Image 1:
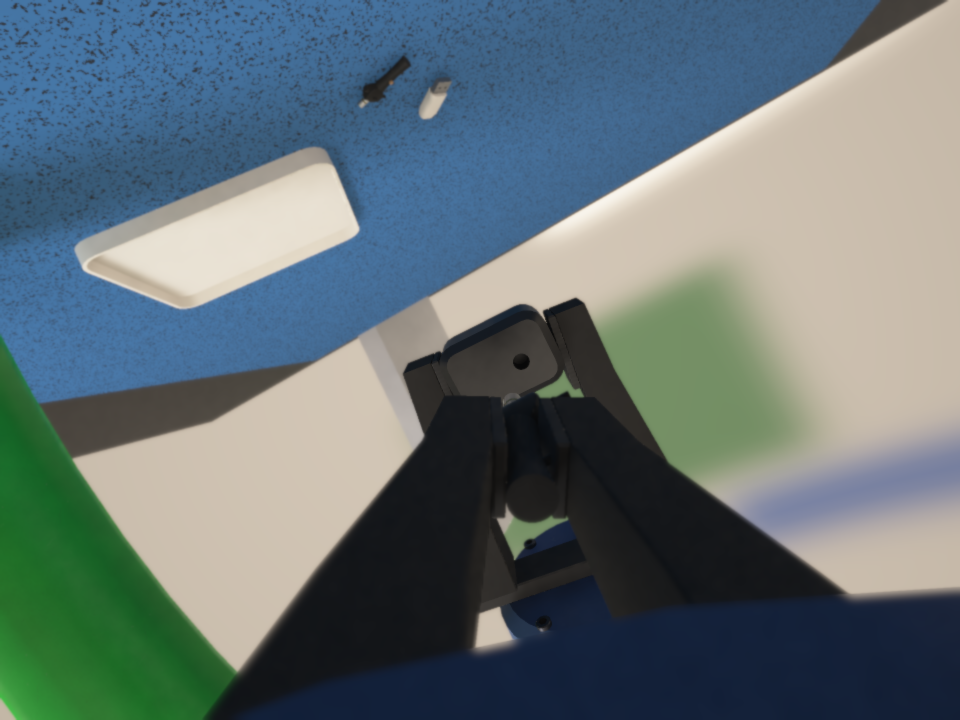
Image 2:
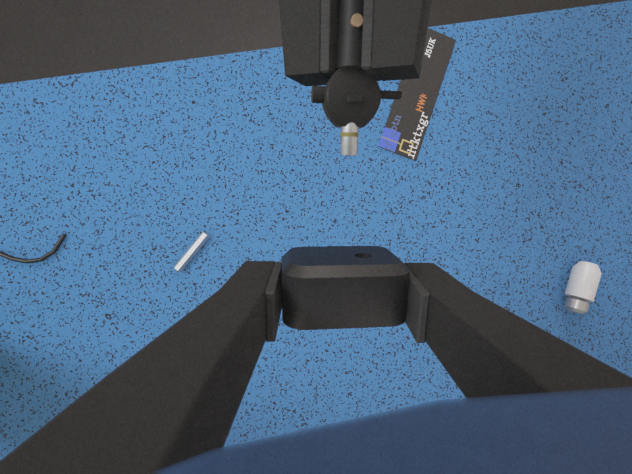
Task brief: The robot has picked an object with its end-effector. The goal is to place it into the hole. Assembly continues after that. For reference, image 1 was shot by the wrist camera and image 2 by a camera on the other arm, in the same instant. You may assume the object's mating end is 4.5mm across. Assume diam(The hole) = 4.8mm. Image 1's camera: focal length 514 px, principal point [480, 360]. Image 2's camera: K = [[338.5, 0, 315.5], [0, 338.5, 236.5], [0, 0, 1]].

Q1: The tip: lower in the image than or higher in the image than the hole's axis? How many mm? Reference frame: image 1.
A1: 3.1 mm lower
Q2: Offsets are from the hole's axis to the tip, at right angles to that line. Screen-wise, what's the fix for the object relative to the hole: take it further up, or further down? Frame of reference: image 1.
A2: Take it further up on the screen.
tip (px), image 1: [512, 401]
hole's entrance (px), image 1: [521, 361]
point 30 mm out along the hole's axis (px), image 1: [532, 393]
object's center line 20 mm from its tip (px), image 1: [519, 433]
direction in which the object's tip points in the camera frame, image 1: [0.00, -0.24, 0.97]
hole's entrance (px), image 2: [363, 255]
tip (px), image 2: [348, 155]
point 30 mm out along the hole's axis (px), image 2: [368, 142]
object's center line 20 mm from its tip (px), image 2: [351, 69]
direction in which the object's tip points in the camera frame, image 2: [-0.01, 0.98, 0.22]
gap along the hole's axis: 26.7 mm
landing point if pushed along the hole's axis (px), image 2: [345, 256]
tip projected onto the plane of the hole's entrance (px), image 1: [506, 372]
